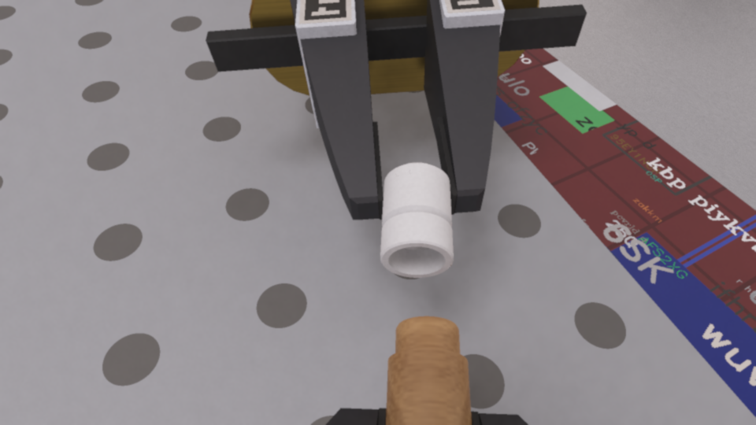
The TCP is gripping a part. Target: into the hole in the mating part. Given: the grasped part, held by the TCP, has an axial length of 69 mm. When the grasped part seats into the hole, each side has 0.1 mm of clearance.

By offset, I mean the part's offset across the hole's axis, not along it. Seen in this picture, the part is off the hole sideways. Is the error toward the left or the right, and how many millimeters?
Toward the right, 2.2 mm

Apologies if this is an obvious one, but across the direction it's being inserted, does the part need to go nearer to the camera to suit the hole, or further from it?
further

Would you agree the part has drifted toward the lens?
Yes

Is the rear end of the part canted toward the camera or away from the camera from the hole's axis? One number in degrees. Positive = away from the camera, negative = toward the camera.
0

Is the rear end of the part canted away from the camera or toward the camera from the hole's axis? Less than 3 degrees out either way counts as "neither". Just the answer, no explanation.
neither

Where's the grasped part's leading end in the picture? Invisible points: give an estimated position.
(427,328)

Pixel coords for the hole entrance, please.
(416,261)

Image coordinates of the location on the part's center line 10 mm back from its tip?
(427,378)

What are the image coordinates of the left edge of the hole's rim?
(388,261)

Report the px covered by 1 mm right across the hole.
4.4

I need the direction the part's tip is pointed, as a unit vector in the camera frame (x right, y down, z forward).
[0.05, -0.82, 0.58]

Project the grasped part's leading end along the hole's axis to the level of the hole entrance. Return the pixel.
(426,256)

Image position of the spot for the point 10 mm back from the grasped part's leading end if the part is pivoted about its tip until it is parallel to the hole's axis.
(427,378)

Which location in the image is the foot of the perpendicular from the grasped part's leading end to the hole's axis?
(416,332)
